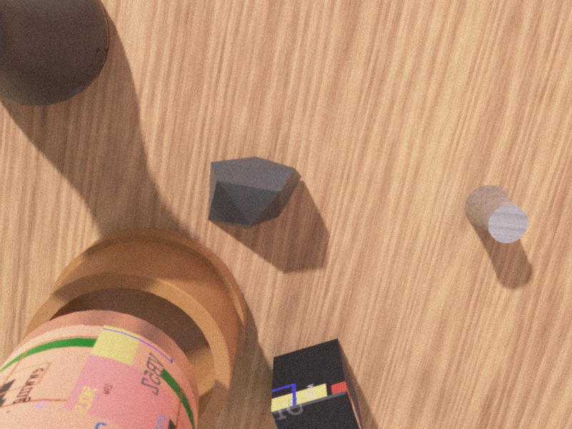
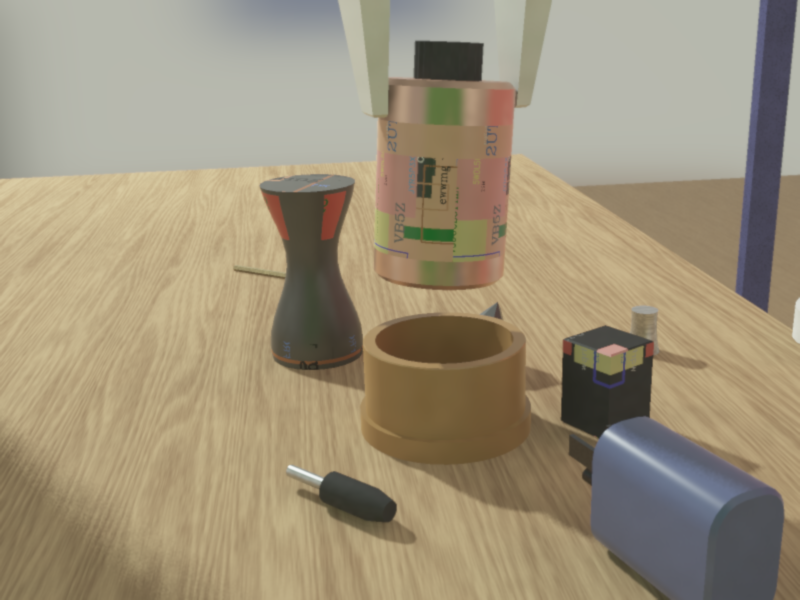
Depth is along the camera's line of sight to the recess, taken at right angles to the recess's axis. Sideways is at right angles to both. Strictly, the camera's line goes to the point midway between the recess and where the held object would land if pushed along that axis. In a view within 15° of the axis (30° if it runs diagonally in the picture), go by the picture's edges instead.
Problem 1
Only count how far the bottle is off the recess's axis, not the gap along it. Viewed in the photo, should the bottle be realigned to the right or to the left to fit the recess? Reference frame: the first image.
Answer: Right
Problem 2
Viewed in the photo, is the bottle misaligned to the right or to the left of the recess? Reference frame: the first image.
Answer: Left
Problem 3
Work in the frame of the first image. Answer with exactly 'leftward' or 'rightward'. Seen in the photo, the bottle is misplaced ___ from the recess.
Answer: leftward
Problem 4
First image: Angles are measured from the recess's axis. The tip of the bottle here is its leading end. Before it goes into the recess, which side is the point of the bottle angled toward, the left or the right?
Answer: It's angled toward the left.
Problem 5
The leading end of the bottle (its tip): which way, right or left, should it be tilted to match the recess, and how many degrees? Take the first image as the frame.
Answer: Right, 3°
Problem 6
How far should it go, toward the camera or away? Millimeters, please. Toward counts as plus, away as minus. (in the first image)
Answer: -4.8 mm
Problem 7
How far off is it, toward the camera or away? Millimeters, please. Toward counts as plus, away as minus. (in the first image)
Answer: +4.8 mm
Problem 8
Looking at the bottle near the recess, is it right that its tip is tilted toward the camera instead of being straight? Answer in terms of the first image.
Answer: No
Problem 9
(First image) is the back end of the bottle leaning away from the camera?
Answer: no
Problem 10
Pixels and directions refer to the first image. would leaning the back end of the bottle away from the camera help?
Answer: yes
